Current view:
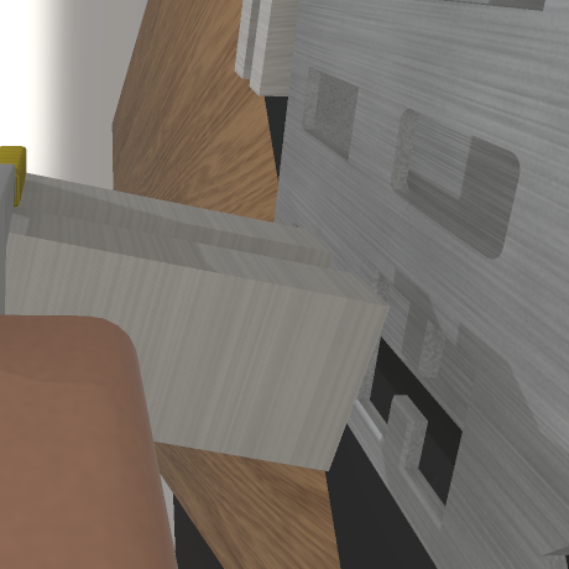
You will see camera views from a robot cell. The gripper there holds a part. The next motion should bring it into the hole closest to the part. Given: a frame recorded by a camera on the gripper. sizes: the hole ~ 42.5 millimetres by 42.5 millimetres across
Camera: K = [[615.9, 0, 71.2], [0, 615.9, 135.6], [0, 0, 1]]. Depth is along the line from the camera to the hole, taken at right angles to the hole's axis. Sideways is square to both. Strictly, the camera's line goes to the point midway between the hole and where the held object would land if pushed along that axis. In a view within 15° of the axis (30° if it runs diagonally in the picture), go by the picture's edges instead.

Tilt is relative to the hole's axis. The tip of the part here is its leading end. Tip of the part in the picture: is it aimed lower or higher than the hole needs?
lower
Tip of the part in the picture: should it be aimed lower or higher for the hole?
higher
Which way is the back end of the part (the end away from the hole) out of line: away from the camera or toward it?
Toward it
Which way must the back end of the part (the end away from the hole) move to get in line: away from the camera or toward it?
Away from the camera
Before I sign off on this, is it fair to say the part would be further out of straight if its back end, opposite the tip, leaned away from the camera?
No
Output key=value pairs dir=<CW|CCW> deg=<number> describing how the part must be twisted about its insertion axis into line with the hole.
dir=CW deg=2
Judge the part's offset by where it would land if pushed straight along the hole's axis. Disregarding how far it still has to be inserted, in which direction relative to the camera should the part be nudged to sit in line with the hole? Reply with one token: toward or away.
away
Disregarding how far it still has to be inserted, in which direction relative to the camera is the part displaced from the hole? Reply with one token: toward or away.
toward
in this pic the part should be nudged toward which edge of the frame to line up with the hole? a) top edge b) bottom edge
b
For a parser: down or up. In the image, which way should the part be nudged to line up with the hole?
down
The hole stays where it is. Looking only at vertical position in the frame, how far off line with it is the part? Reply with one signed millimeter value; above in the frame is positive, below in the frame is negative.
+11.3 mm
